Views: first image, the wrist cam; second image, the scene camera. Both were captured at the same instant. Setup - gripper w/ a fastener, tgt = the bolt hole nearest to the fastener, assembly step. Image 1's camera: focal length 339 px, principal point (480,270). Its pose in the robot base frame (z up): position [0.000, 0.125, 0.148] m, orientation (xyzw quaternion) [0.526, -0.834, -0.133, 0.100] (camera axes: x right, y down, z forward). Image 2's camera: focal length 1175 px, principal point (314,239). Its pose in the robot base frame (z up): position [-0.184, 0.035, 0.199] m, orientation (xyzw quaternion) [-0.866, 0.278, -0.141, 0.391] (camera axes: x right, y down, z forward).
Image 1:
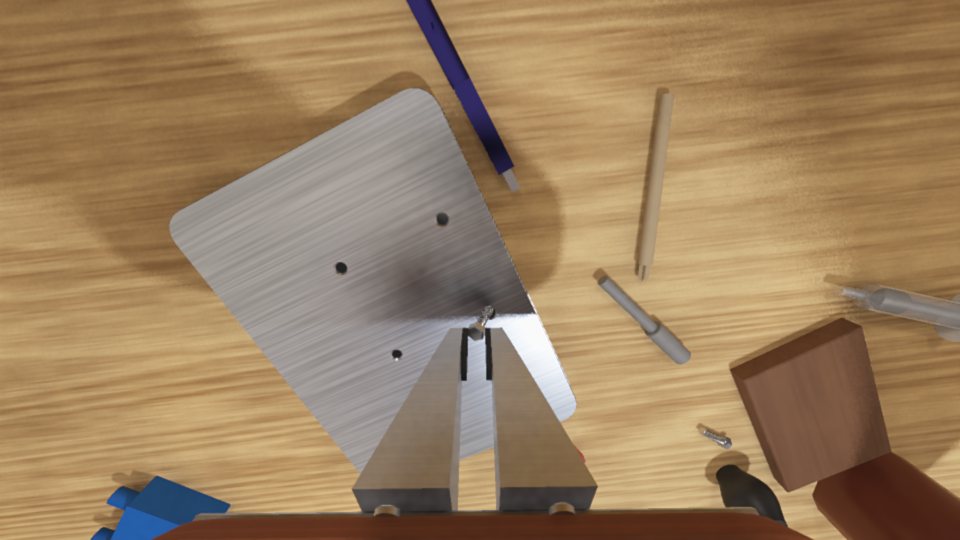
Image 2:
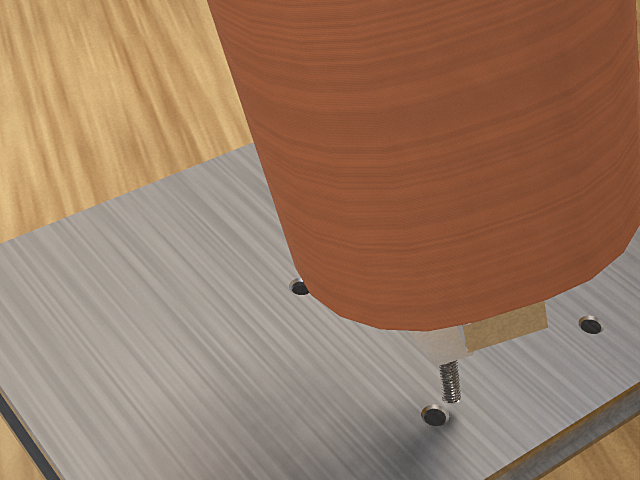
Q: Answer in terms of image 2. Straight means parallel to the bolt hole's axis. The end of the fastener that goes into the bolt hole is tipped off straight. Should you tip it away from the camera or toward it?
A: away
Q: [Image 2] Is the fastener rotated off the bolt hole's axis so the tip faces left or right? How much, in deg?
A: 12° right
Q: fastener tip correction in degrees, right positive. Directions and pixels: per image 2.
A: -12
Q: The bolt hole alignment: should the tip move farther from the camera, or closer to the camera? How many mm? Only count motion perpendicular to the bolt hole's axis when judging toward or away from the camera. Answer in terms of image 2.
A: 2.3 mm closer
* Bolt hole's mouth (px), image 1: (490,313)
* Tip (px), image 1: (488,309)
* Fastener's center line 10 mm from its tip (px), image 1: (481,322)
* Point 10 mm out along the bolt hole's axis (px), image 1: (491,324)
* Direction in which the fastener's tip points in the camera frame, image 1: [0.30, -0.40, 0.87]
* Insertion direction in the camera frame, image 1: [-0.03, -0.33, 0.94]
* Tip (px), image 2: (451,399)
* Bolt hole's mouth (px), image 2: (435,415)
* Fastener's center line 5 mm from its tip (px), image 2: (449,378)
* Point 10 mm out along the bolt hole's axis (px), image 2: (439,382)
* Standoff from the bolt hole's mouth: 3.1 mm
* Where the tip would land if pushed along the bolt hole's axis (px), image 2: (450,409)
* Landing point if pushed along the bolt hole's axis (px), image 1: (488,306)
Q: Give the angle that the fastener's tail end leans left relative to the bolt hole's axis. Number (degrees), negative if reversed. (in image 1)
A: 20
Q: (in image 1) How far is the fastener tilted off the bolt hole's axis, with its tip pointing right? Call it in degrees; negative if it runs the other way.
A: 20
